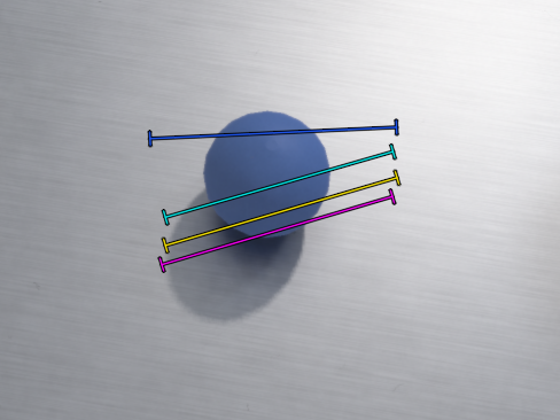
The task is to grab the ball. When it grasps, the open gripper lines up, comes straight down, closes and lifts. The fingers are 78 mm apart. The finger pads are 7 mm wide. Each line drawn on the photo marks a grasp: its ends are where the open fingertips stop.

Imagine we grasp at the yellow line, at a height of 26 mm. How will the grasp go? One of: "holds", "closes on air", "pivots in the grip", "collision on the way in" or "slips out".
slips out
